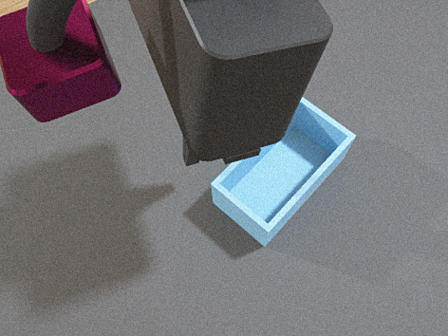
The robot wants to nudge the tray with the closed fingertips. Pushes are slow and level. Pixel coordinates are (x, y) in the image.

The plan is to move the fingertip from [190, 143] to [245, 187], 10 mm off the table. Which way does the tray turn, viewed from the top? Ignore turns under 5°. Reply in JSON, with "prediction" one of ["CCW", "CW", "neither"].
{"prediction": "CCW"}
